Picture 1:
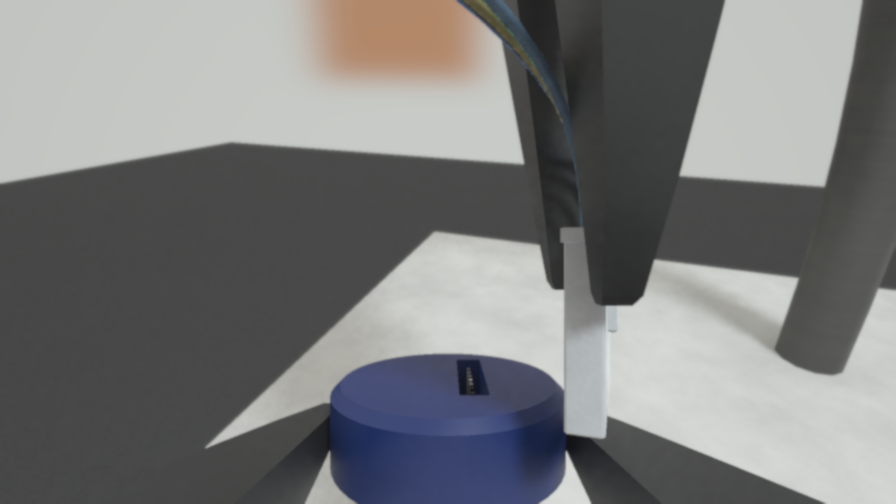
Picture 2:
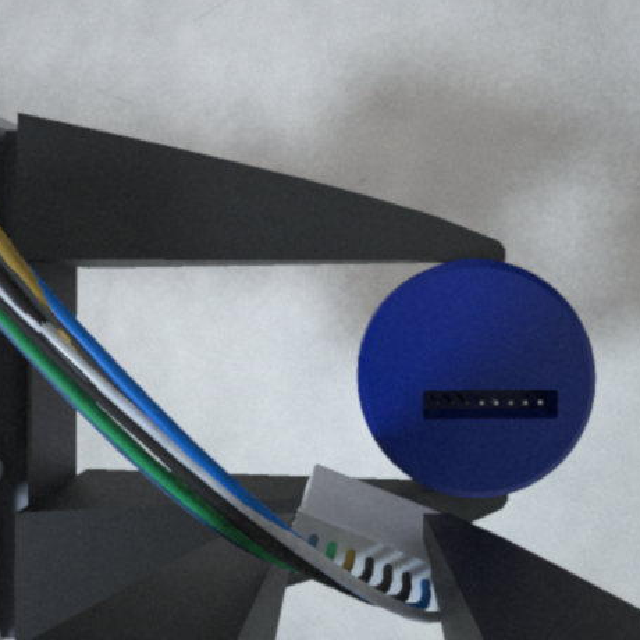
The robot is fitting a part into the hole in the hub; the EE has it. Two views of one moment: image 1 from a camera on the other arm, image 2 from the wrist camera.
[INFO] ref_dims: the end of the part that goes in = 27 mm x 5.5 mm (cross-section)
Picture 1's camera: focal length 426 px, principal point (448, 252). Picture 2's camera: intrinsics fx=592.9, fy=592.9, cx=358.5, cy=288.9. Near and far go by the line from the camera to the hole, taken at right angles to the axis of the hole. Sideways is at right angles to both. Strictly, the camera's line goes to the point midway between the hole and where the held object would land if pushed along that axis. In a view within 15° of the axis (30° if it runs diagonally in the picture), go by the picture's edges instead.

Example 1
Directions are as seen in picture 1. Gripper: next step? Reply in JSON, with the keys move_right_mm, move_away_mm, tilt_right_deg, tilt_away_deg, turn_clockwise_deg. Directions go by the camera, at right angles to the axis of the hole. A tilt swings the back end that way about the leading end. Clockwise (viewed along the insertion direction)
{"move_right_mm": -22.4, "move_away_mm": 20.3, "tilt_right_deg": 0, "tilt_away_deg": 0, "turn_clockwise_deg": -22}
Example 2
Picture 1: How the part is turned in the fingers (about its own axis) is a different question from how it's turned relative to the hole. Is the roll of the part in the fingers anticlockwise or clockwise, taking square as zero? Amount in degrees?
Clockwise, 22.1°
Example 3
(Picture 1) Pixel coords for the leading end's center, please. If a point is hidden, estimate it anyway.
(590, 404)
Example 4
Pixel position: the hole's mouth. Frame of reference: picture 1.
(470, 374)
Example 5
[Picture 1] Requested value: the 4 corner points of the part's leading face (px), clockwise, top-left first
(580, 380), (610, 383), (605, 440), (563, 434)
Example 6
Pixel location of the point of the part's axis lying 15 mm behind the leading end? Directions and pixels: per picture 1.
(590, 314)
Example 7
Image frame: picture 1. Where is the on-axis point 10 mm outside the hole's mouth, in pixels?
(470, 329)
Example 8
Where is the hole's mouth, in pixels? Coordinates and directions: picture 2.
(490, 404)
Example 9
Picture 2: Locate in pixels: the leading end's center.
(373, 500)
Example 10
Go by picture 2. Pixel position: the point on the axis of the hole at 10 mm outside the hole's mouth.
(502, 413)
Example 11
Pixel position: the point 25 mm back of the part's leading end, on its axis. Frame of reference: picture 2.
(377, 554)
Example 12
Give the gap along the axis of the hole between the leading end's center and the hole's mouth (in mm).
1.9 mm
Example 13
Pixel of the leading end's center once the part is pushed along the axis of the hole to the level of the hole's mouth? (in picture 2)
(373, 497)
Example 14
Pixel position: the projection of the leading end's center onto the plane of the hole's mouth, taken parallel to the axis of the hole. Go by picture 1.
(590, 416)
